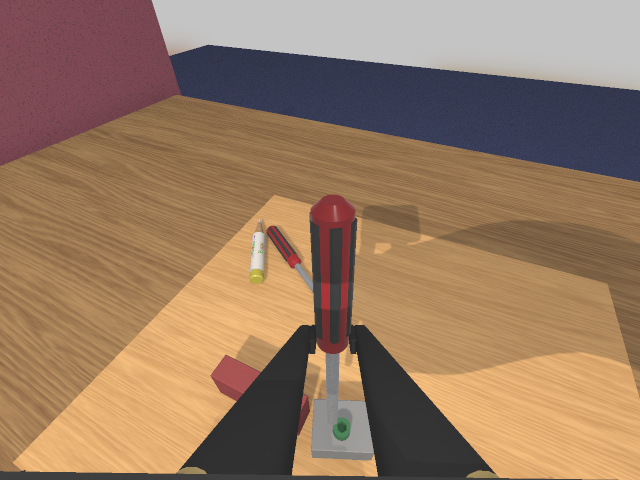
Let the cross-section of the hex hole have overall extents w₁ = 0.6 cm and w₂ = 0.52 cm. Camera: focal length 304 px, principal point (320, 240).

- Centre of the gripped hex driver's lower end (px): (332, 420)
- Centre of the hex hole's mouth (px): (341, 427)
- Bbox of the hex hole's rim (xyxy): [337, 421, 346, 432]
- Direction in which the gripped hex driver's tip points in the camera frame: [0.02, 0.81, 0.59]
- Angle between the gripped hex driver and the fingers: 61°
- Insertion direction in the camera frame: [0.02, 0.73, 0.68]
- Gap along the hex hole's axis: 23.9 mm
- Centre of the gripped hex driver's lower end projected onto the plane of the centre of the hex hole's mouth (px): (331, 434)
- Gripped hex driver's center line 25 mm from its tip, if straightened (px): (332, 402)
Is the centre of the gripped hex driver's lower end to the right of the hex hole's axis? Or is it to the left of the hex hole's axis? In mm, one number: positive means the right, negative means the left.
-5.7
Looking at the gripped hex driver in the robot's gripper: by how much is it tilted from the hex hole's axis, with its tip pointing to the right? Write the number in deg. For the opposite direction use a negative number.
0
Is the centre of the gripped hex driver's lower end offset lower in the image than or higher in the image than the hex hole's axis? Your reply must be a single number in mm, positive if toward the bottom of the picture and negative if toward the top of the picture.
+3.5
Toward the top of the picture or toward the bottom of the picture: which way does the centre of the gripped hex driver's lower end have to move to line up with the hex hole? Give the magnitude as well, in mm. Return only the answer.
3.5 mm up
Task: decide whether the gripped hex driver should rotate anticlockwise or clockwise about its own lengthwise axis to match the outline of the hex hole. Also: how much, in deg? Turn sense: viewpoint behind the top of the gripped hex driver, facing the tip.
2° clockwise
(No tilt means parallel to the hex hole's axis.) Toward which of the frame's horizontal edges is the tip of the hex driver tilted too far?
Toward the bottom edge
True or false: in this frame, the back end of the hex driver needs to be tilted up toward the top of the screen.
False
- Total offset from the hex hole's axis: 6.7 mm
